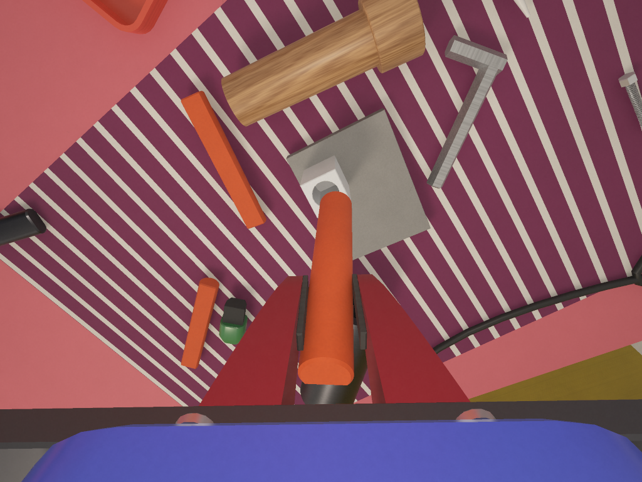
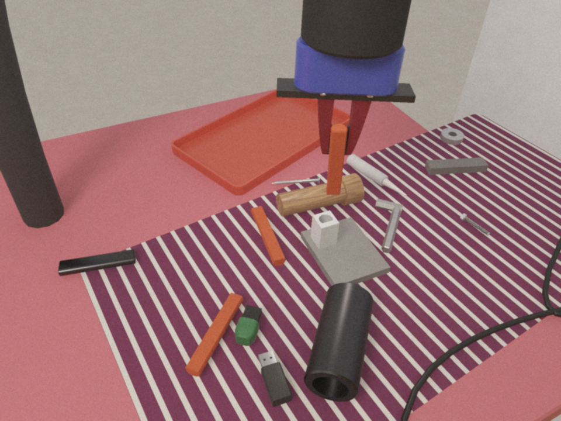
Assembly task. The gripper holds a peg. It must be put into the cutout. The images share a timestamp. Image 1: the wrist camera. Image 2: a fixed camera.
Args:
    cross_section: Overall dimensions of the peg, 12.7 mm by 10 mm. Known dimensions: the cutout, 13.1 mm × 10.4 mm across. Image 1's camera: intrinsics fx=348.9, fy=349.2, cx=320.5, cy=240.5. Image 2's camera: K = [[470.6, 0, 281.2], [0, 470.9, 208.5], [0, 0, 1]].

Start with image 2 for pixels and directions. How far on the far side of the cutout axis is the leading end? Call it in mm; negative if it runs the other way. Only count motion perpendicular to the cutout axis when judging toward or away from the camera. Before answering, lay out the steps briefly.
Image 2: leading end at (333, 192), cutout at (325, 219)
Image 1: leading end at (335, 204), cutout at (325, 194)
Let g be the gap along the axis, d the offset away from image 2's camera, and s the offset to the right in image 2
s ≈ 3.7 mm
In image 2 it looks 24.5 mm out along the axis: 0.73 g + 0.68 d = 24.5
In image 1 it looks 3.9 mm out along the axis: 0.32 g - 0.94 d + 0.07 s = 3.9
Solving: g = 28.2 mm, d = 5.7 mm
Answer: 5.7
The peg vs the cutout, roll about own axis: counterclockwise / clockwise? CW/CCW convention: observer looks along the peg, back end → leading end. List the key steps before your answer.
Across its leading end, its midline runs from (326, 192) to (339, 192)
Matched to the cutout, that would run from (327, 194) to (338, 190)
So it's rolled about 24° clockwise
Answer: Clockwise
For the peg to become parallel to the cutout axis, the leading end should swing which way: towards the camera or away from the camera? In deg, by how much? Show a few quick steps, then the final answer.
Leading end at (333, 192)
50 mm back along its center line: (336, 152)
If it were straight, that would be at (339, 146)
The difference has a component of 6.2 px towards the camera
At about 0.7 px/mm, that's 6.2 / 0.7 = 8.9 mm
Its back end leans asin(8.9 / 50) = 10° that way, so its leading end points away from the camera
Answer: 10° towards
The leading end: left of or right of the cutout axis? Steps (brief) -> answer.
Leading end at (333, 192), cutout at (325, 219)
Gap along the axis ≈ 28.2 mm
Pushed straight in, it lands at (330, 215)
Its miss has a component of 4.0 px right
Scale that way ≈ 1.08 px/mm
Offset = 4.0 / 1.08 = 3.7 mm
Answer: Right
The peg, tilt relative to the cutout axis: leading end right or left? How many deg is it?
1° right
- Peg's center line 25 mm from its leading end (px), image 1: (333, 241)
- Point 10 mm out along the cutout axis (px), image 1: (325, 201)
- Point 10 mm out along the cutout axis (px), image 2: (326, 211)
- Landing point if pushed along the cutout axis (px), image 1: (335, 183)
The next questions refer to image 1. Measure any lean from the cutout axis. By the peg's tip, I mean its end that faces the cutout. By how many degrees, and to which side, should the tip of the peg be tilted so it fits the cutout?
2° to the left
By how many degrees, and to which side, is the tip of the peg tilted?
2° to the right
